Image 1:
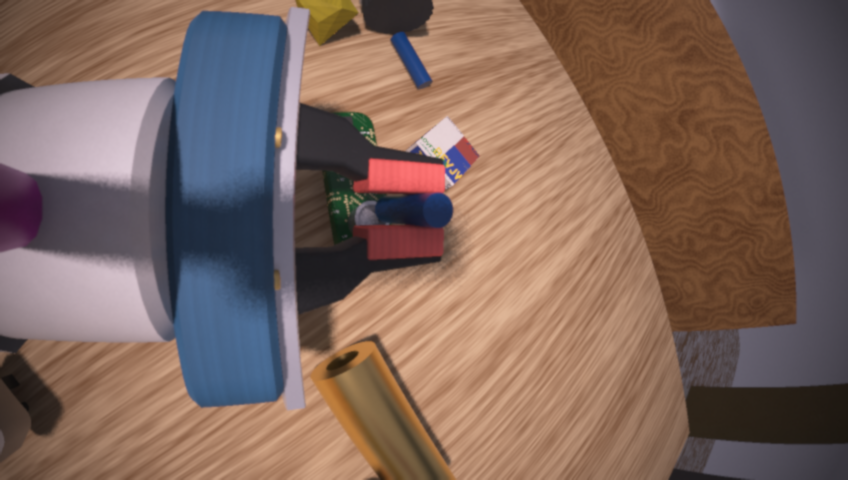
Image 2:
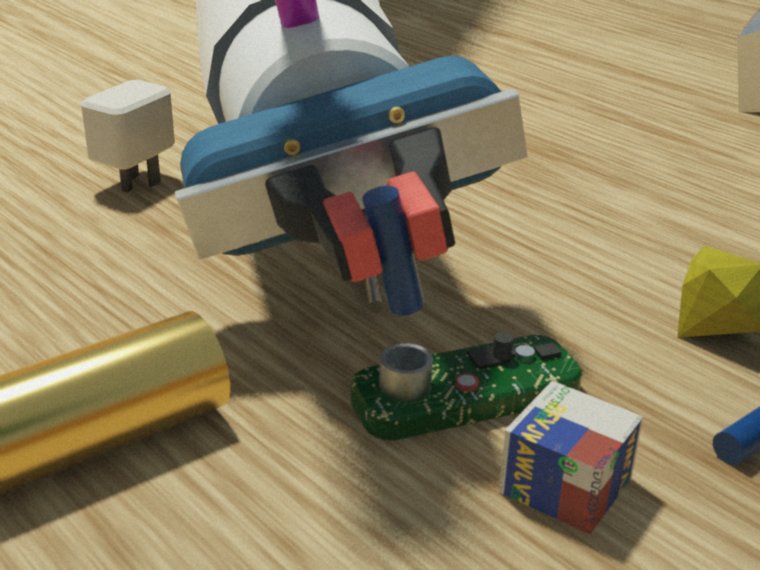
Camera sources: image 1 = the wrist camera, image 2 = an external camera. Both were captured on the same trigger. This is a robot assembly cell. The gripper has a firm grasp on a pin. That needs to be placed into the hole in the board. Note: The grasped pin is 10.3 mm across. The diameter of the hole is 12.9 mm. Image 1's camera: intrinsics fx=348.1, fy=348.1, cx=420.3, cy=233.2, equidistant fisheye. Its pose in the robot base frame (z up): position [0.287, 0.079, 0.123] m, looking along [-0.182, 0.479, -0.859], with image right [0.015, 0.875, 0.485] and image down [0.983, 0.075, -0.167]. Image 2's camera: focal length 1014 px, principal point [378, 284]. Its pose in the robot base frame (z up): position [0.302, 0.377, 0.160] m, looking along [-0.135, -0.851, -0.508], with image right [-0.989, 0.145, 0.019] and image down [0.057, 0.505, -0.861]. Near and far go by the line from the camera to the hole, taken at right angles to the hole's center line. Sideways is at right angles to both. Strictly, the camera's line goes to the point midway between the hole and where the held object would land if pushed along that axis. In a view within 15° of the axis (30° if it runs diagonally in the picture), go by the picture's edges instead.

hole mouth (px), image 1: [372, 218]
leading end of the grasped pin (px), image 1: [387, 209]
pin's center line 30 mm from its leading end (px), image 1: [426, 210]
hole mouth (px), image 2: [406, 358]
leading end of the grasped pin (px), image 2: [407, 305]
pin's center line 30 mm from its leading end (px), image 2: [385, 217]
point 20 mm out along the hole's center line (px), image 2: [408, 301]
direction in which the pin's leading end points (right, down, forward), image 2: [0.21, 0.82, 0.53]
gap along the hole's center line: 18.1 mm
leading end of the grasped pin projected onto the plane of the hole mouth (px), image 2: [405, 356]
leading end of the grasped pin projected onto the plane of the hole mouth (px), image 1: [370, 219]
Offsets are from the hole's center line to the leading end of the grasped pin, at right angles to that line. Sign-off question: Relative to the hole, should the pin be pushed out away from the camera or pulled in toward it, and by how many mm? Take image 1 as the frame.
Out away from the camera, 1.0 mm
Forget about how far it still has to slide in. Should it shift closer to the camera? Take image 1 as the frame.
No
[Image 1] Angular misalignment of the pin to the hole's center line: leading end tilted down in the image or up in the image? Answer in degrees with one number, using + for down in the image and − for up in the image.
-12
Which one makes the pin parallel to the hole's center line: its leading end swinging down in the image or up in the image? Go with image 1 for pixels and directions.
down
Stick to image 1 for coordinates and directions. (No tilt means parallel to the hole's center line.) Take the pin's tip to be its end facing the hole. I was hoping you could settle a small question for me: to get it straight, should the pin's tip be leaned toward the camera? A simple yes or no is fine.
Yes
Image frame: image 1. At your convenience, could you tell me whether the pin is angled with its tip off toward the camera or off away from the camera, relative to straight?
Away
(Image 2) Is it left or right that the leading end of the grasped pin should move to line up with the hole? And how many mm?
right, 0.4 mm
